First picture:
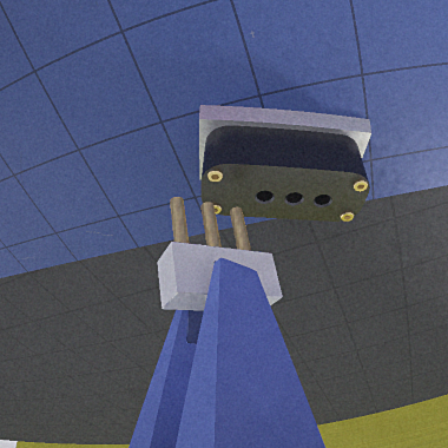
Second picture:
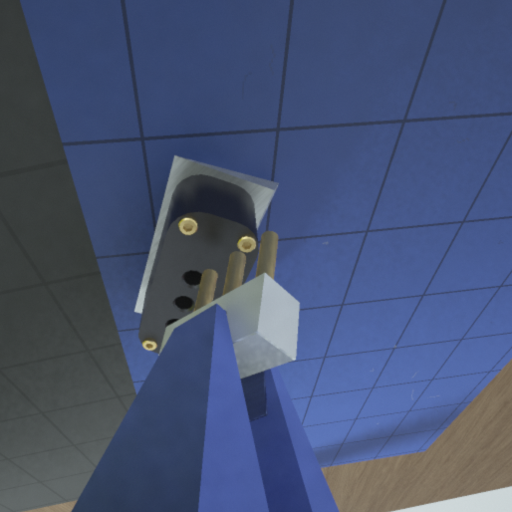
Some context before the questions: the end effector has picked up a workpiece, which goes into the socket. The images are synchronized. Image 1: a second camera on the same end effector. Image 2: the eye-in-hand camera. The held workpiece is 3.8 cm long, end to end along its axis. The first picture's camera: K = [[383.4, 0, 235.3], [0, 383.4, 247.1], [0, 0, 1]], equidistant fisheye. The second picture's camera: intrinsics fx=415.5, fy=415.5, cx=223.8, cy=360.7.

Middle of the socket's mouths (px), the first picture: (294, 199)
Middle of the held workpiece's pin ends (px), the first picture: (207, 205)
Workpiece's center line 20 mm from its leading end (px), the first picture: (215, 253)
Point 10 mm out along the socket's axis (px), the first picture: (296, 218)
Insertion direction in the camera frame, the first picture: [0.02, -0.82, 0.57]
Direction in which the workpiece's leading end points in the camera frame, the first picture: [-0.18, -0.86, 0.48]
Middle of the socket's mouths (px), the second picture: (183, 304)
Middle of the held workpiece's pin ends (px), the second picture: (238, 257)
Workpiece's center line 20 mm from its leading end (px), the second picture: (228, 311)
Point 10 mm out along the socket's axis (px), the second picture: (182, 323)
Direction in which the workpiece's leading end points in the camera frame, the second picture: [0.14, -0.85, 0.51]
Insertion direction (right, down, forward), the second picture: [-0.01, -0.77, 0.64]
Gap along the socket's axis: 13 mm
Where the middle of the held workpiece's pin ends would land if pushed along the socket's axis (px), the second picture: (236, 232)
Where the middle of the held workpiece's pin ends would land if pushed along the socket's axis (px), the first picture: (209, 181)
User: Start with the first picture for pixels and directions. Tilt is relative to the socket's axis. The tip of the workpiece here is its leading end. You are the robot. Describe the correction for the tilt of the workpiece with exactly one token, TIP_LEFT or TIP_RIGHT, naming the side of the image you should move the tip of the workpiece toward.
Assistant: TIP_RIGHT
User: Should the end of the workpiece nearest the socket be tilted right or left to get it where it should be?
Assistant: right
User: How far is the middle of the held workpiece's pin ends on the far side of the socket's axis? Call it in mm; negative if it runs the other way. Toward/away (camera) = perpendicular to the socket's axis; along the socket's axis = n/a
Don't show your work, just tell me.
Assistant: -11
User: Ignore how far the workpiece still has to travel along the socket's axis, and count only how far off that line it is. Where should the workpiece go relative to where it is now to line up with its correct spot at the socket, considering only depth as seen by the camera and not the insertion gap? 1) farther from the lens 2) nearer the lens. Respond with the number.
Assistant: 1
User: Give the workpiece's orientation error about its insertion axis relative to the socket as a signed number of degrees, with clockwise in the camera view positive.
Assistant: 26°
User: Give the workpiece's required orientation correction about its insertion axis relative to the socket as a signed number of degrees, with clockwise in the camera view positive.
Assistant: -26°
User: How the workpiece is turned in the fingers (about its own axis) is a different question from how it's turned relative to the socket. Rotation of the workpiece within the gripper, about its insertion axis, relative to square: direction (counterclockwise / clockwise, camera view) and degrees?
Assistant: counterclockwise, 6°
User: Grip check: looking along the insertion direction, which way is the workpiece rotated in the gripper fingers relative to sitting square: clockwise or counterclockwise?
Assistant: Counterclockwise
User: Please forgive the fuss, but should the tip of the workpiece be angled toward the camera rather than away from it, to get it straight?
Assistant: No
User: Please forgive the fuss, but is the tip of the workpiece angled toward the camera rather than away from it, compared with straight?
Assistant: Yes
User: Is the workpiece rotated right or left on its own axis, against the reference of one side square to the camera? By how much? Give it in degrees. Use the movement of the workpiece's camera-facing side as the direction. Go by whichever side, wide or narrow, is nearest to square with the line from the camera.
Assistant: Right, 31°
